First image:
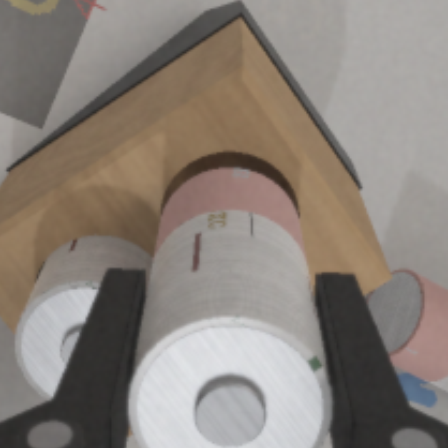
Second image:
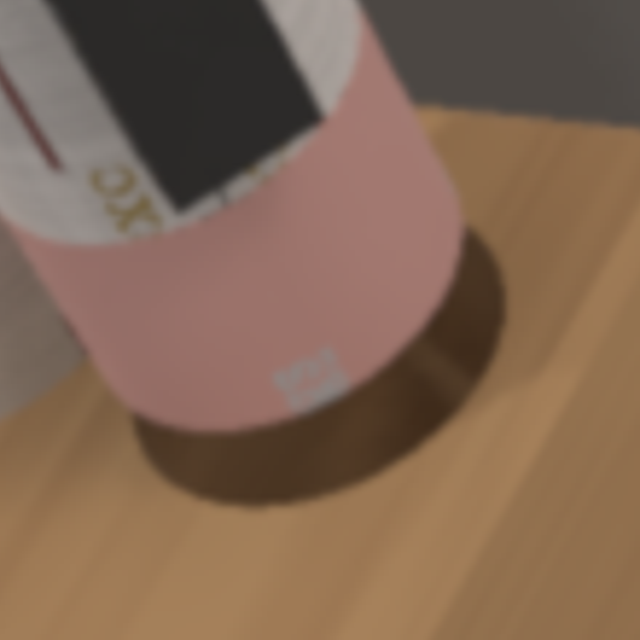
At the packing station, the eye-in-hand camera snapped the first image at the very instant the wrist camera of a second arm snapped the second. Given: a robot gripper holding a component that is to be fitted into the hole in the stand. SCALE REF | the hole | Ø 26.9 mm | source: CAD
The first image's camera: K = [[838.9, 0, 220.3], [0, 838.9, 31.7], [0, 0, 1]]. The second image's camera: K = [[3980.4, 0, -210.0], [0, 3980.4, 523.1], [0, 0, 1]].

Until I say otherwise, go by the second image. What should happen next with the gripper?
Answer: It's lined up and straight, so guide it straight in.
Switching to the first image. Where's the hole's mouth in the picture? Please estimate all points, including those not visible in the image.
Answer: [229, 217]
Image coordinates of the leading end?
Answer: [229, 233]
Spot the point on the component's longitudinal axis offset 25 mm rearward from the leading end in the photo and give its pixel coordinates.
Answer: [229, 305]
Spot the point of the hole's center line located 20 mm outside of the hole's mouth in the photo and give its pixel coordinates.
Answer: [229, 268]
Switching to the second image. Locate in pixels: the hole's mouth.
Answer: [315, 350]
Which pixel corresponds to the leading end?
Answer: [276, 281]
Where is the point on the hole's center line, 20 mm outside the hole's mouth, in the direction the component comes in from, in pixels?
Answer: [198, 149]
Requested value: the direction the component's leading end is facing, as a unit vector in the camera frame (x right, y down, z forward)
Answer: [0.46, 0.62, 0.64]
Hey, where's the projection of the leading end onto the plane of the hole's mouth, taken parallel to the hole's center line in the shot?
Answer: [316, 350]
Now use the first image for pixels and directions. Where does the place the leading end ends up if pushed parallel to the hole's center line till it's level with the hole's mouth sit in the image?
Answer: [229, 217]
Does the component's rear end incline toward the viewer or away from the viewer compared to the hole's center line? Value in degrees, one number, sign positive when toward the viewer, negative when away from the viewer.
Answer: 0
